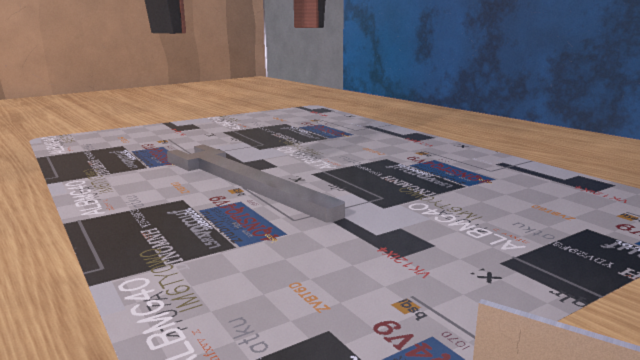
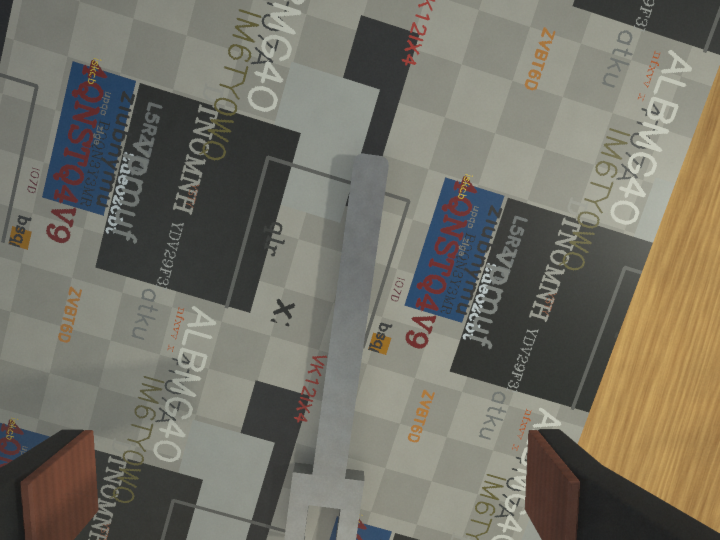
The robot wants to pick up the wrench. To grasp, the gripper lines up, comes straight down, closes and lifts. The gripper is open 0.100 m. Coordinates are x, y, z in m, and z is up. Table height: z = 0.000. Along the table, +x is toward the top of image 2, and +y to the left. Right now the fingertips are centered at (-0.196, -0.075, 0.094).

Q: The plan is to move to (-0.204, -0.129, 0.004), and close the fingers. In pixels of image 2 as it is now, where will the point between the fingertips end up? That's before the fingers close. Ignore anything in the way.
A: (461, 373)

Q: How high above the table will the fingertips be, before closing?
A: 0.004 m

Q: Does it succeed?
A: No

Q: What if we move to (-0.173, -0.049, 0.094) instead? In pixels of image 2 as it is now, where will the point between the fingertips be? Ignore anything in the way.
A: (199, 374)

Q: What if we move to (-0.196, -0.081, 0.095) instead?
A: (339, 472)

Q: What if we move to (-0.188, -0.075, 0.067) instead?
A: (320, 391)

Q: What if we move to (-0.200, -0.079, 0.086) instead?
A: (332, 463)

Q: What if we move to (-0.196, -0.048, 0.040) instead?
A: (247, 387)
